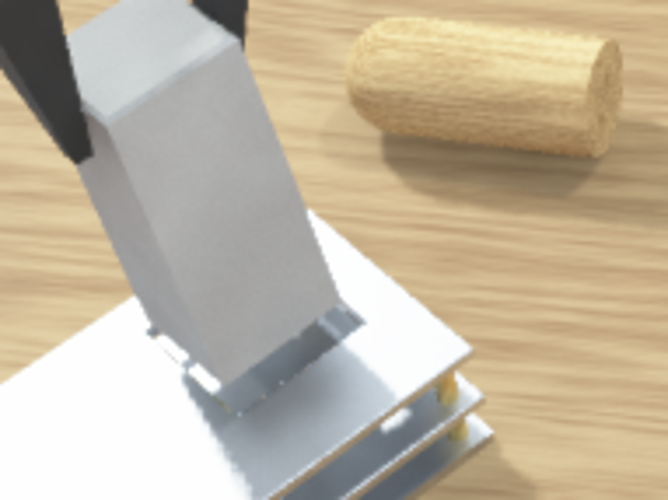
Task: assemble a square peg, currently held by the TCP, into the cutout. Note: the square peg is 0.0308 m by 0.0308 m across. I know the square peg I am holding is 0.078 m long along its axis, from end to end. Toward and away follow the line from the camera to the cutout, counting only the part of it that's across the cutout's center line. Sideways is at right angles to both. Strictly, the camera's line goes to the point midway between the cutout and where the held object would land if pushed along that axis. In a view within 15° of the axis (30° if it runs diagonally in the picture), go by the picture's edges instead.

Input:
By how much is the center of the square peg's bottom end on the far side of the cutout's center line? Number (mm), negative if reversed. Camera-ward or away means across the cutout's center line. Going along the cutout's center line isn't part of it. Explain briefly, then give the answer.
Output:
Lower end at (245, 313), cutout at (255, 326)
Gap along the axis ≈ 9.8 mm
Pushed straight in, it lands at (255, 343)
Its miss has a component of 15.4 px nearer to the camera
Scale that way ≈ 3.38 px/mm
Offset = 15.4 / 3.38 = 4.6 mm
=> -4.6

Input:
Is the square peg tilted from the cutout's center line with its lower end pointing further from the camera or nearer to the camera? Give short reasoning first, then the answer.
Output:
Lower end at (245, 313)
50 mm back along its center line: (173, 146)
If it were straight, that would be at (195, 151)
The difference has a component of 12.2 px further from the camera
At about 3.36 px/mm, that's 12.2 / 3.36 = 3.6 mm
Its upper end leans asin(3.6 / 50) = 4° that way, so its lower end points nearer to the camera
=> nearer

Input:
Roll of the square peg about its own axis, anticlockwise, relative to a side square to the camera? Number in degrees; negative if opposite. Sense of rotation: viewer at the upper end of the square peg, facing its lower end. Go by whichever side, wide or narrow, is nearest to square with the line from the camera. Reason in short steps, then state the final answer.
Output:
Across its lower end, its midline runs from (189, 353) to (300, 274)
Square to the camera, that would run from (181, 342) to (309, 285)
So it's rolled about 18° anticlockwise
=> 18

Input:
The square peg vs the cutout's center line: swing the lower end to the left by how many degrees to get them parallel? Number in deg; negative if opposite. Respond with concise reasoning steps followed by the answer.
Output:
Lower end at (245, 313)
50 mm back along its center line: (173, 146)
If it were straight, that would be at (195, 151)
The difference has a component of 18.7 px to the left
At about 5.11 px/mm, that's 18.7 / 5.11 = 3.7 mm
Its upper end leans asin(3.7 / 50) = 4° that way, so its lower end points to the right
=> 4
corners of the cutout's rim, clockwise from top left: (148, 330), (274, 245), (363, 322), (235, 412)
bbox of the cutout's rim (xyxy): [148, 245, 363, 412]
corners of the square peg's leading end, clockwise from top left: (154, 322), (264, 244), (337, 304), (226, 385)
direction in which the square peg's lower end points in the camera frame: [0.14, 0.78, 0.61]
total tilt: 6°
